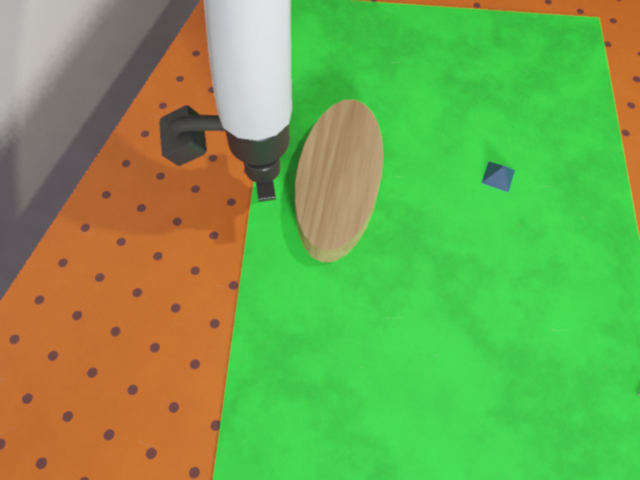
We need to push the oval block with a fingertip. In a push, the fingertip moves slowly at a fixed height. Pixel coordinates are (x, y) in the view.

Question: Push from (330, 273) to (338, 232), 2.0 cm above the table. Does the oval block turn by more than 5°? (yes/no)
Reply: no
